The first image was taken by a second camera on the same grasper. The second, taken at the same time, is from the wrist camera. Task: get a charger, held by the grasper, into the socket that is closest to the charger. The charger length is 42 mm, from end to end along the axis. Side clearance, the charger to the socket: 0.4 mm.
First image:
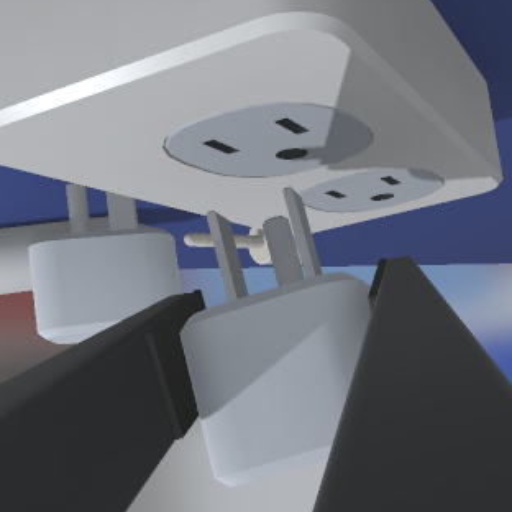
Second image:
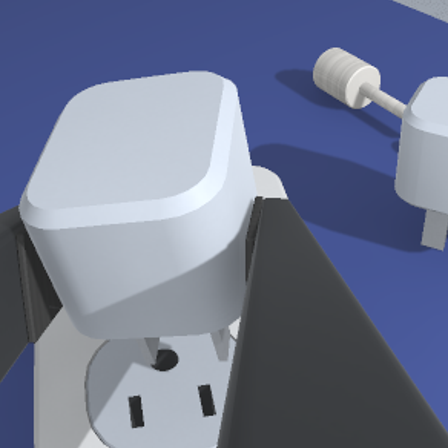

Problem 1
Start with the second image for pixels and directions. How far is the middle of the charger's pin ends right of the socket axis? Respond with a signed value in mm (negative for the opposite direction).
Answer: 5.9
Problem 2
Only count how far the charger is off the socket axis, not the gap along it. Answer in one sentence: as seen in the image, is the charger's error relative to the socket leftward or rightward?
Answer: Its error is rightward.
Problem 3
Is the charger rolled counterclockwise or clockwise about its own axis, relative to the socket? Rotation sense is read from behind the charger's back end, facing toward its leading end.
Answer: Clockwise
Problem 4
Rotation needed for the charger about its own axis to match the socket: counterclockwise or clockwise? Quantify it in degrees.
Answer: 15° counterclockwise
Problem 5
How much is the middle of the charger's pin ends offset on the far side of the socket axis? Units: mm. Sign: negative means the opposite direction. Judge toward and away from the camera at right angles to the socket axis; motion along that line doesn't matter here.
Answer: 4.7
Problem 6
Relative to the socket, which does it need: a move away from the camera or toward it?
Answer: toward
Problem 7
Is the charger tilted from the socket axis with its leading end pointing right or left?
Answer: Right
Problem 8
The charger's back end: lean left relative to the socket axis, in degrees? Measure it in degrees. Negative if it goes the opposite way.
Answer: 8
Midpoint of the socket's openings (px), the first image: (273, 145)
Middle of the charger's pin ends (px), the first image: (264, 211)
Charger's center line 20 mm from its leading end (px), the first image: (294, 325)
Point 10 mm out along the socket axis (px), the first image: (282, 206)
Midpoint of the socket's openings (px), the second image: (167, 383)
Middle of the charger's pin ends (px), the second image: (192, 327)
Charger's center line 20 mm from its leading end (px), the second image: (165, 245)
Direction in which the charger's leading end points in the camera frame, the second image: [0.13, 0.74, 0.66]
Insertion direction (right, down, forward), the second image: [-0.01, 0.77, 0.63]
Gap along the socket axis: 8.8 mm
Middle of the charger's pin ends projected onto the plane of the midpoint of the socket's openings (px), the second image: (196, 359)
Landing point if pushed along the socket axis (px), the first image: (257, 160)
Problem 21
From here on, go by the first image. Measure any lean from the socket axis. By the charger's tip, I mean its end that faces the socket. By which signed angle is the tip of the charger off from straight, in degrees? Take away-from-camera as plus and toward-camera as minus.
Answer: +4°
